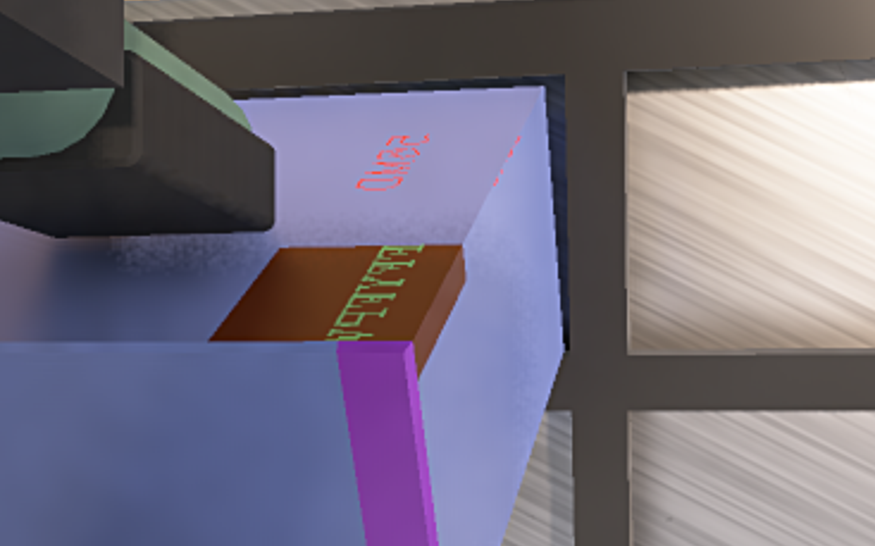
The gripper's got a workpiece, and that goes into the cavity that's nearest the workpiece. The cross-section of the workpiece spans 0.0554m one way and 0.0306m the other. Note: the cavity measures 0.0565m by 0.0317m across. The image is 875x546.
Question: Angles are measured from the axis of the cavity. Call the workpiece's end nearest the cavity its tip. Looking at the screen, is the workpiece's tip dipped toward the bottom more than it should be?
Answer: No
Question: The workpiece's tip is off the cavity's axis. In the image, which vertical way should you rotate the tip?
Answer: Down
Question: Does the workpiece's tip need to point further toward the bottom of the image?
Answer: Yes
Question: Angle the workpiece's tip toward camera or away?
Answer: away
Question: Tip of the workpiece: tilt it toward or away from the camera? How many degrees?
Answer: Away, 6°
